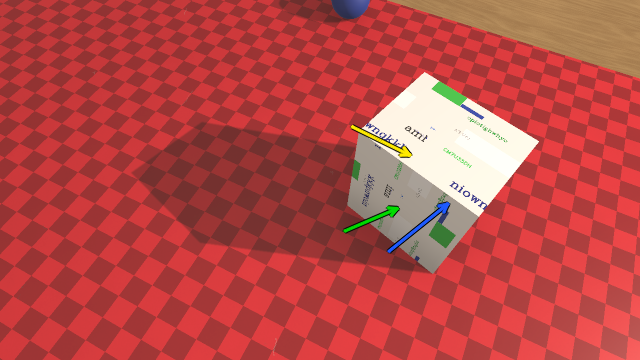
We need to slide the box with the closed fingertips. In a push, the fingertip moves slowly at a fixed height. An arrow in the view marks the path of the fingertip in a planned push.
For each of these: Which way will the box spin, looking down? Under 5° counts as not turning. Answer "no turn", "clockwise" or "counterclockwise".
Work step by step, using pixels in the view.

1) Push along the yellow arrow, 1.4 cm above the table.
Center of mass: (428, 178)
Path: (352, 126) to (409, 154)
Looking along the push, its line passes 2.6 cm left of the center of mass.
Pushing on the left turns it clockwise.
Answer: clockwise
